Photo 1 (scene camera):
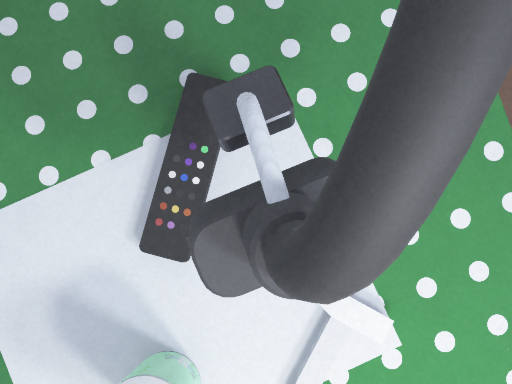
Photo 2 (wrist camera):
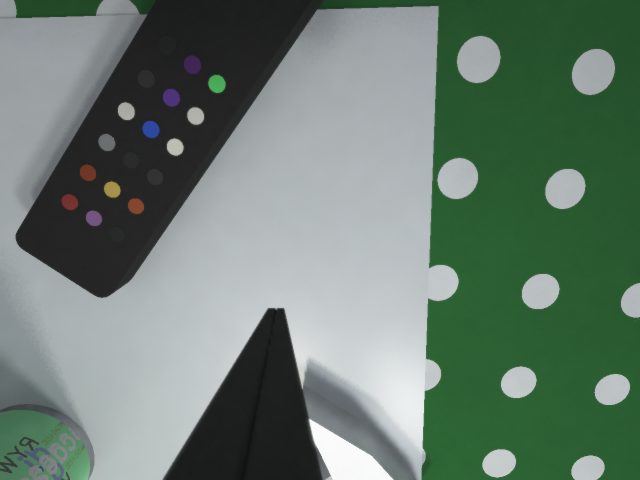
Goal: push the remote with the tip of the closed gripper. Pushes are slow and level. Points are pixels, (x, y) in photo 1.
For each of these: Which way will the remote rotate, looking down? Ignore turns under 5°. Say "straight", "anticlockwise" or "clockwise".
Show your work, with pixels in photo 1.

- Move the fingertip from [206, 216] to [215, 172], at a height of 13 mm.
Center of mass: [188, 167]
Looking along the push, its line passes 27 mm right of the center of mass.
The fingertip meets that side 86° from head-on, so it slides along it, and the force ends up near the center of mass.
Answer: straight
